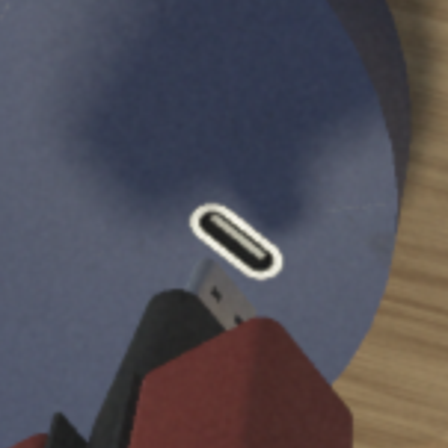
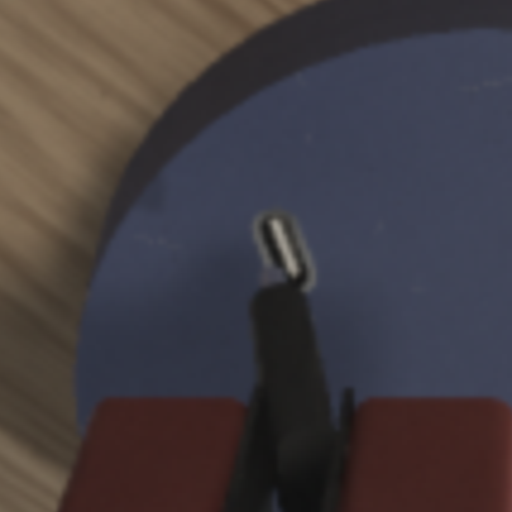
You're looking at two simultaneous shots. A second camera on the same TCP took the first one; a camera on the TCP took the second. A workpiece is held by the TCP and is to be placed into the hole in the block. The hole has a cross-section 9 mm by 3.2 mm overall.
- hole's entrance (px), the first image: x=236, y=241
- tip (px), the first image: x=227, y=288
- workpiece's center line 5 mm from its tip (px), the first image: x=212, y=324
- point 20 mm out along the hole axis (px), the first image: x=199, y=374
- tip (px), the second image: x=274, y=301
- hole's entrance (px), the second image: x=284, y=252
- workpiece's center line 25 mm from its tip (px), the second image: x=304, y=460
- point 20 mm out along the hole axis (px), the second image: x=279, y=370
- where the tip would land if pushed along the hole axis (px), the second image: x=276, y=255
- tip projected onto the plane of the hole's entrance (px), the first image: x=241, y=236
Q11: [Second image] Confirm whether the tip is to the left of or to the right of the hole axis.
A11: left
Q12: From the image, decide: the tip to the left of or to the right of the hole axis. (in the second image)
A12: left
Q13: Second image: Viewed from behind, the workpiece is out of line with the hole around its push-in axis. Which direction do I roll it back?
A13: Counterclockwise
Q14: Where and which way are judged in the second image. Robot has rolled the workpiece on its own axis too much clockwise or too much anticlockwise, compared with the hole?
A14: clockwise
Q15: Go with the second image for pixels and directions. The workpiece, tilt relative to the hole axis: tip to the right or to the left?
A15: left
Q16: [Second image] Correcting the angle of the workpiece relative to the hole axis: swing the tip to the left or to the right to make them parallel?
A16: right
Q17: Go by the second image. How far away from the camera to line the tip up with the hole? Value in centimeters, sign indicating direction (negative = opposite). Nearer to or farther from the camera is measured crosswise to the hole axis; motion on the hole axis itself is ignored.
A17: -0.04
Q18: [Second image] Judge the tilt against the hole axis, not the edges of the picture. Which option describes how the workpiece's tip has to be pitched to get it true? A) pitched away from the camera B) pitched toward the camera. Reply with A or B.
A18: B
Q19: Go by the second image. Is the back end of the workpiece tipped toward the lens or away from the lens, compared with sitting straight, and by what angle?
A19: Toward the lens, 2°
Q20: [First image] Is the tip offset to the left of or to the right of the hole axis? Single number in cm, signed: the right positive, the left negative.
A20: +0.03
